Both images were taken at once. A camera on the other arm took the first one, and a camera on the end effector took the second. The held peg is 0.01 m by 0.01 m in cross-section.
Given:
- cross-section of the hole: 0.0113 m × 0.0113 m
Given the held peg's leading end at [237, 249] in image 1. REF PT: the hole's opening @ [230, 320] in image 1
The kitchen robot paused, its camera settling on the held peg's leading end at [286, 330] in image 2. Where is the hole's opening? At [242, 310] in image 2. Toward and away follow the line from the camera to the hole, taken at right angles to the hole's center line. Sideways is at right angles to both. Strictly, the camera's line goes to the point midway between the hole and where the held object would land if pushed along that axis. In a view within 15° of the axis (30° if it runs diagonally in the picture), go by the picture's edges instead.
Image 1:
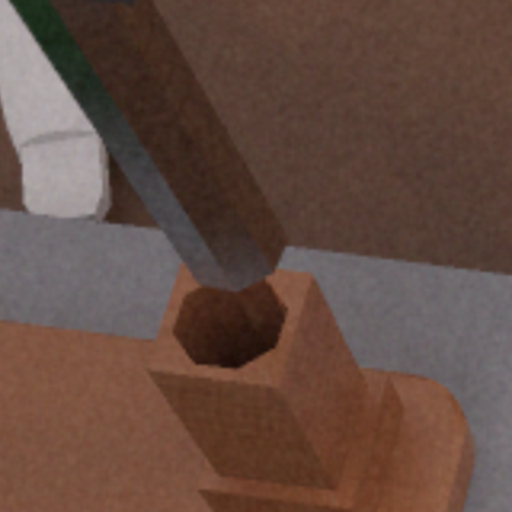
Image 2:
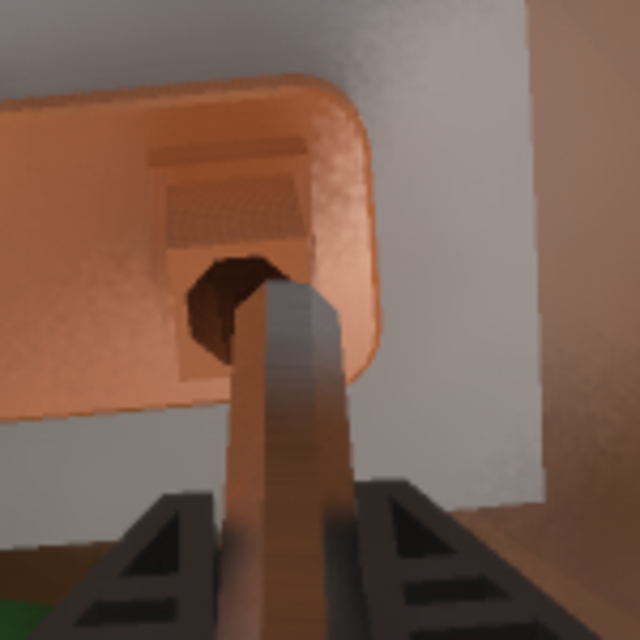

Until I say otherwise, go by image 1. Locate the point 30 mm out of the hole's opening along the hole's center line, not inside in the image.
[132, 152]

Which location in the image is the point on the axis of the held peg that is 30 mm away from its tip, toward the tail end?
[118, 57]

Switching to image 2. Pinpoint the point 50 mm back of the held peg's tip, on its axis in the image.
[289, 559]

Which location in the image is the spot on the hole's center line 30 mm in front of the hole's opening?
[255, 421]

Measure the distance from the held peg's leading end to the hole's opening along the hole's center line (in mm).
12 mm

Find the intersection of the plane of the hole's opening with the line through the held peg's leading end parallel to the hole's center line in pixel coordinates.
[279, 290]

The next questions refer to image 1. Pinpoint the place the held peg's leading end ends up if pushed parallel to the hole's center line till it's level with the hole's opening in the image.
[270, 311]

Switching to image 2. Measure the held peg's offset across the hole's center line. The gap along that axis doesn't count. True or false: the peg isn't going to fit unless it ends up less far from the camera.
False

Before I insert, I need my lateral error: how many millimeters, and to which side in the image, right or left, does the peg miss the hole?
4 mm, right

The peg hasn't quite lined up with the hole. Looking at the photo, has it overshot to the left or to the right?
It has overshot to the right.

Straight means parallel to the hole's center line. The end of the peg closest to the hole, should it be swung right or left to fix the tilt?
It should be swung left.
